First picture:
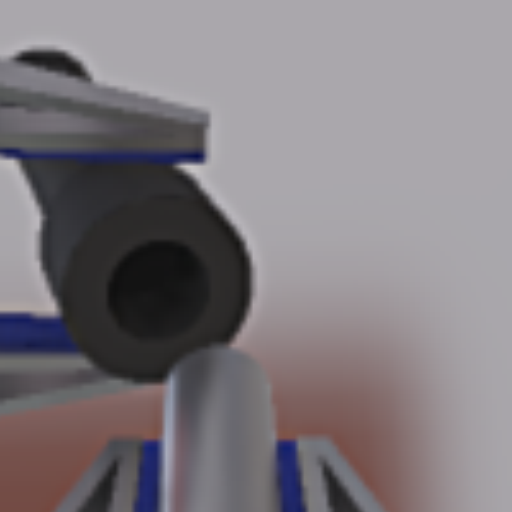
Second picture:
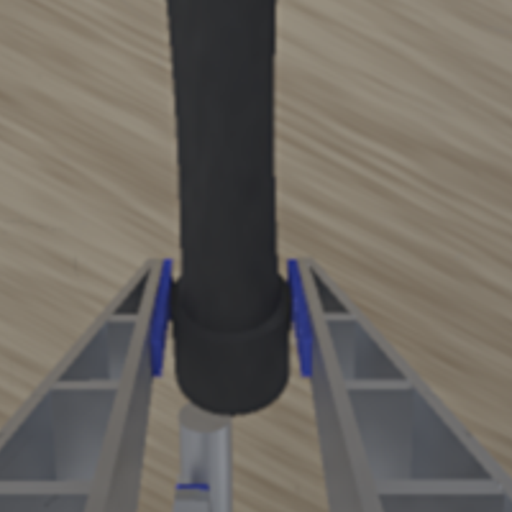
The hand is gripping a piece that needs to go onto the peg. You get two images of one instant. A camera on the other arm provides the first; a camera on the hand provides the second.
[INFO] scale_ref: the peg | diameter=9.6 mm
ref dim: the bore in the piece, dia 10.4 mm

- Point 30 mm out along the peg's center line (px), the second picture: (202, 256)
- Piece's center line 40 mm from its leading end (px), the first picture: (89, 177)
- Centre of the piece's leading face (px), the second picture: (232, 368)

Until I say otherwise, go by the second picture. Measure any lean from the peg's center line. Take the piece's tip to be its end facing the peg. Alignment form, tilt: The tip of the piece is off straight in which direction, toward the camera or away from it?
The tip is off straight by 14° away from the camera.

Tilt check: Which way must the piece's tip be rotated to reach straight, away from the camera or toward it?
The tip must be rotated 14° toward the camera.
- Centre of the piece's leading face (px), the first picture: (159, 291)
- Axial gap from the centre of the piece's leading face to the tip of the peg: 12.8 mm
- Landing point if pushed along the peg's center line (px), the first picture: (154, 342)

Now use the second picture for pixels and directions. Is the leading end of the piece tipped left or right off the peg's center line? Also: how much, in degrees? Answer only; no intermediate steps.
Right, 1°
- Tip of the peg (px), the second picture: (205, 414)

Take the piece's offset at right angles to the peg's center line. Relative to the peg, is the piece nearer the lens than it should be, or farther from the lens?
Nearer
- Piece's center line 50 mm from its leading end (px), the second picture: (224, 105)
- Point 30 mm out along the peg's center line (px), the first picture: (217, 278)
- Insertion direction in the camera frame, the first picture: [0.01, 0.18, -0.98]
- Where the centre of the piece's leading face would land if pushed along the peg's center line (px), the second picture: (233, 437)
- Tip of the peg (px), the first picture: (218, 396)

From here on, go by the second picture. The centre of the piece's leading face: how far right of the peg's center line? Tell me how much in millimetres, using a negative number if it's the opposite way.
4.8

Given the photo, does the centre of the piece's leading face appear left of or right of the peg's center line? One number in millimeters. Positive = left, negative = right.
-4.8

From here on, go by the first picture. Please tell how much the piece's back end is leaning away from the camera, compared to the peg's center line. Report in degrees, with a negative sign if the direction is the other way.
1

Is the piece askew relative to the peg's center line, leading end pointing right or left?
Right

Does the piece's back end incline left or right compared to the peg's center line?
Left
